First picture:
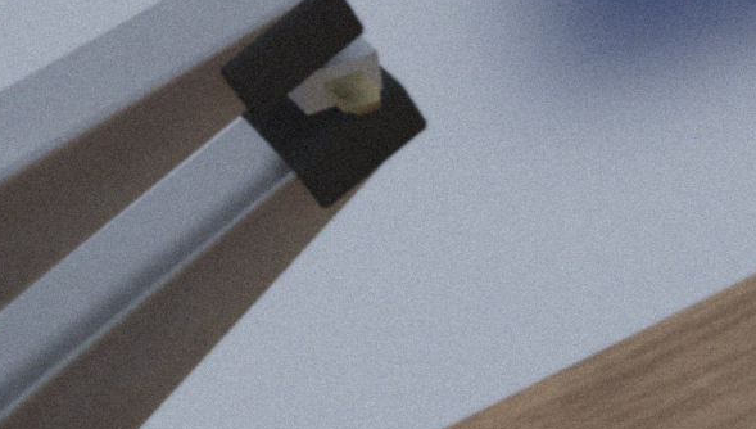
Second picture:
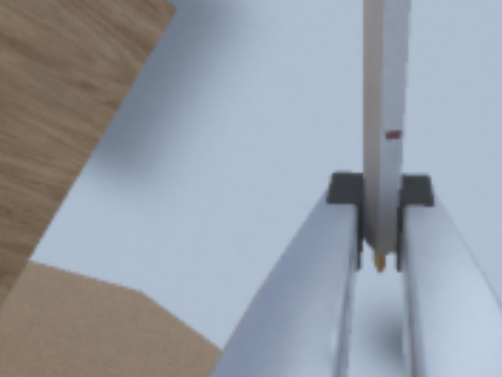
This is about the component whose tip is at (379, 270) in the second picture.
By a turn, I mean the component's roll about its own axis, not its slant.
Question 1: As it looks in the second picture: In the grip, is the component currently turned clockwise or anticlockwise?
anticlockwise
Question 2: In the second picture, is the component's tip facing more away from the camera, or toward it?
away
